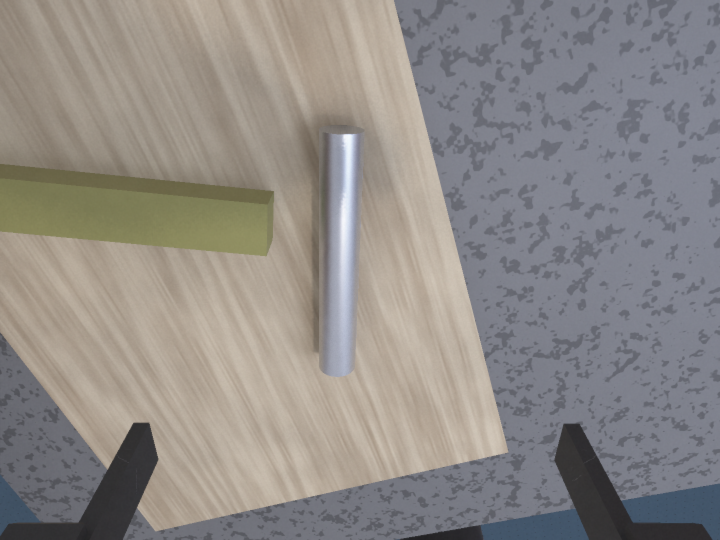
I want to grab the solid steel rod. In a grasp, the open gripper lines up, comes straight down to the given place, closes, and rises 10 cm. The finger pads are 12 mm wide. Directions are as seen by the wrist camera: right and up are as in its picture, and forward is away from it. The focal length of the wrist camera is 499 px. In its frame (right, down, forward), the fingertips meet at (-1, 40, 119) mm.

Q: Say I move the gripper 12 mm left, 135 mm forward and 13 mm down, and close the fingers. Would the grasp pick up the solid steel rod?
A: No.

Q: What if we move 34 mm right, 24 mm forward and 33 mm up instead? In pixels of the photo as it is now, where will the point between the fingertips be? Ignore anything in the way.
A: (475, 295)

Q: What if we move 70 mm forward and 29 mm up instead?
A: (358, 300)

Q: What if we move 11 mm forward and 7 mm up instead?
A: (357, 398)

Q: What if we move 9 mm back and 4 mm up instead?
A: (356, 436)
